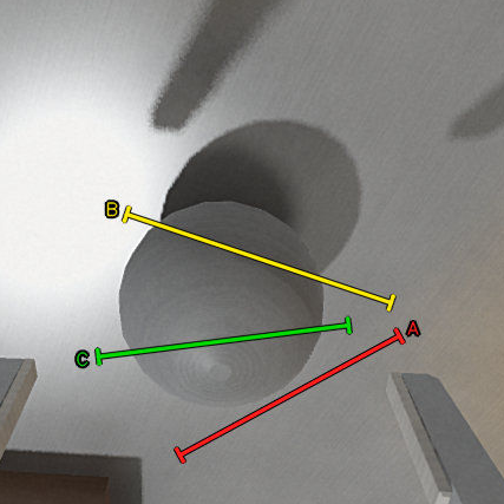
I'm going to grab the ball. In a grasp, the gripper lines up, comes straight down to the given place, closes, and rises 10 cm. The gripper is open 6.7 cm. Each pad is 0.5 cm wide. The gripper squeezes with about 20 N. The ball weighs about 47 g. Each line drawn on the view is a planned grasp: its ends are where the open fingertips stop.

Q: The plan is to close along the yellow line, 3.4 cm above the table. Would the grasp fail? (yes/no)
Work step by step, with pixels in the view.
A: Open fingertips: (126, 214) and (390, 302)
Way in: clear.
The fingers overlap it by 1.3 cm from their tips.
They meet a corner or a slope.
That's too steep for friction to hold.
Answer: yes
